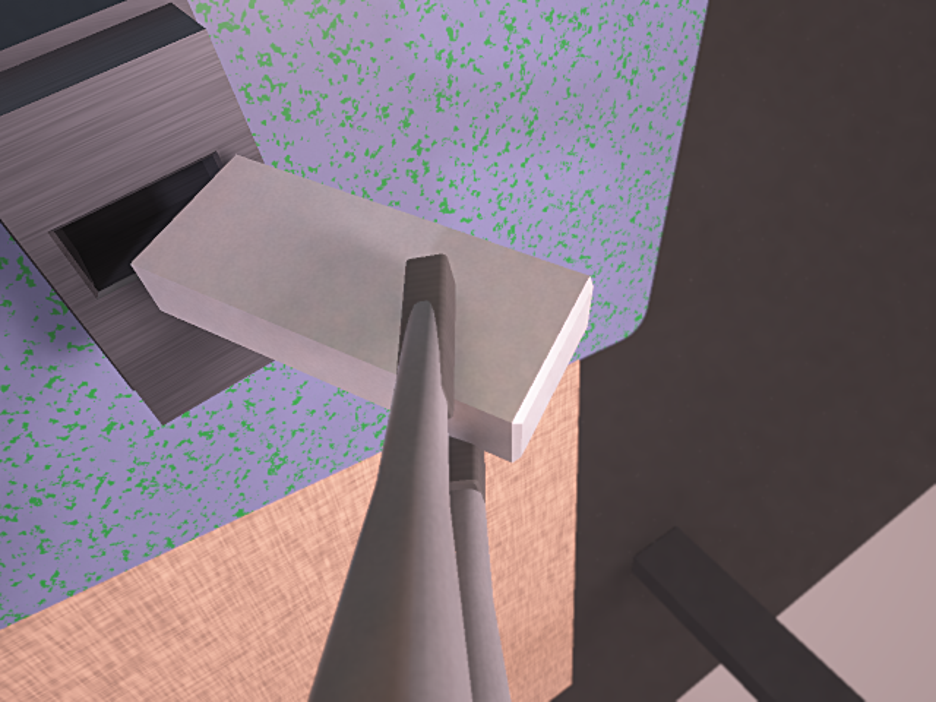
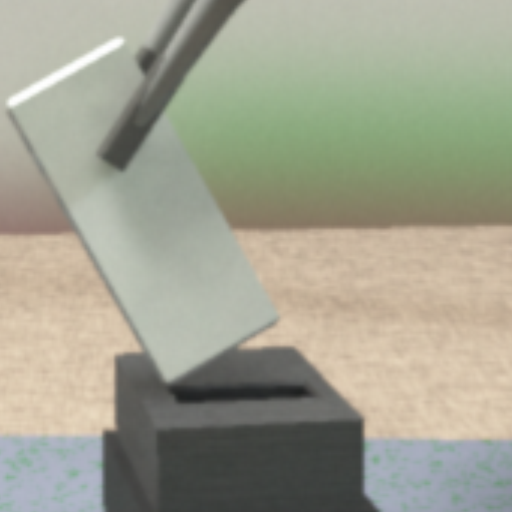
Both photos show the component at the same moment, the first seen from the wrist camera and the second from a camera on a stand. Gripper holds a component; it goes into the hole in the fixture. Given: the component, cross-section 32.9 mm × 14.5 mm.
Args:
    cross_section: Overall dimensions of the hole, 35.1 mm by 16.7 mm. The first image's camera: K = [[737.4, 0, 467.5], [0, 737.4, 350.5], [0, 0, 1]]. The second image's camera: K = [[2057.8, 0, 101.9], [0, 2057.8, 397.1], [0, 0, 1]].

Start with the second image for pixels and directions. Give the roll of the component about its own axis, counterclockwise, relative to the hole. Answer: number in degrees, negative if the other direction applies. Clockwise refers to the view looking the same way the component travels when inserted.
+2
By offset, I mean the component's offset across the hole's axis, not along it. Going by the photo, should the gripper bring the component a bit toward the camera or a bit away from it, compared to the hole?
A bit away from the camera, 2.3 mm.
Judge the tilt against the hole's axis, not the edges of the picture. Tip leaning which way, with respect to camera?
Toward the camera.
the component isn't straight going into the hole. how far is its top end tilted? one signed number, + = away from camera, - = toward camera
+7°
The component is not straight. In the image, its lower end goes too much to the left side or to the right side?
right
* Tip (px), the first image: (194, 229)
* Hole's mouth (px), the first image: (156, 225)
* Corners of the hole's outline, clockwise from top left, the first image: (54, 233), (214, 156), (244, 219), (99, 294)
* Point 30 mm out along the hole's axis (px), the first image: (202, 293)
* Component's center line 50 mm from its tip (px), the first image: (403, 310)
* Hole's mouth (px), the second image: (243, 391)
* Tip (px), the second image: (221, 353)
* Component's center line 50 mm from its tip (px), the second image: (123, 181)
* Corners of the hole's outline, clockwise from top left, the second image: (170, 387), (303, 381), (317, 396), (180, 402)
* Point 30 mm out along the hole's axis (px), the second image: (243, 276)
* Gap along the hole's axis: 10.6 mm
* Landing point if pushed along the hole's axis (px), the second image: (221, 394)
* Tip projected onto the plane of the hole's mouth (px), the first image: (178, 208)
